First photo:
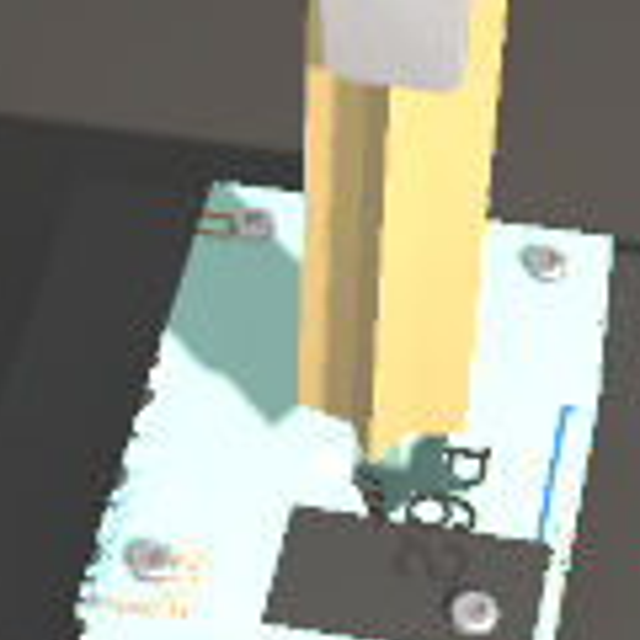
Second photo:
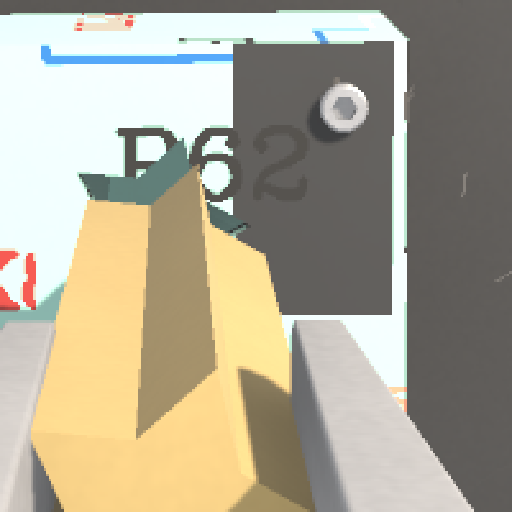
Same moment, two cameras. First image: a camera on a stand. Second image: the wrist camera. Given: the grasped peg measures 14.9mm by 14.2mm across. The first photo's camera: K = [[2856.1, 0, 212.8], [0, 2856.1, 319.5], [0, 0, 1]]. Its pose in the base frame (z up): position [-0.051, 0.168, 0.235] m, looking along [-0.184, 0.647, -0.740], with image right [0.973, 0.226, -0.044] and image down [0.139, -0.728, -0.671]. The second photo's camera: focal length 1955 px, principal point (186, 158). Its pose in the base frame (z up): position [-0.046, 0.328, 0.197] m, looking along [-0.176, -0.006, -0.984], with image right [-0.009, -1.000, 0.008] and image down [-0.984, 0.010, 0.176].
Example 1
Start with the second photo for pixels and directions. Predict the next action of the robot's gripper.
Tilt the grasped peg's rear end 2° toward the bottom of the picture, pivoting on its tip. Shift the grasped peg 1.1 mm to the left. Then push it straight in.
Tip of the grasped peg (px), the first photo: (386, 399)
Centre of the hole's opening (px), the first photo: (392, 459)
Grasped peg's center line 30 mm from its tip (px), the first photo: (401, 157)
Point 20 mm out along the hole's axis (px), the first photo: (393, 310)
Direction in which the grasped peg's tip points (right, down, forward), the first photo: [0.01, 0.66, 0.75]
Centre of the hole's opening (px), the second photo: (154, 226)
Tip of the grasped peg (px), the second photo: (167, 255)
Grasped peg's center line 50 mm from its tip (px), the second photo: (165, 426)
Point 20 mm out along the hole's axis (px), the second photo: (152, 282)
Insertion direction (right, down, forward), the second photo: [-0.01, -0.18, 0.98]
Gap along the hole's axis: 9.6 mm
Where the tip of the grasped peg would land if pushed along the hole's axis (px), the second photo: (167, 230)
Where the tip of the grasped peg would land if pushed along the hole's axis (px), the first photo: (386, 467)
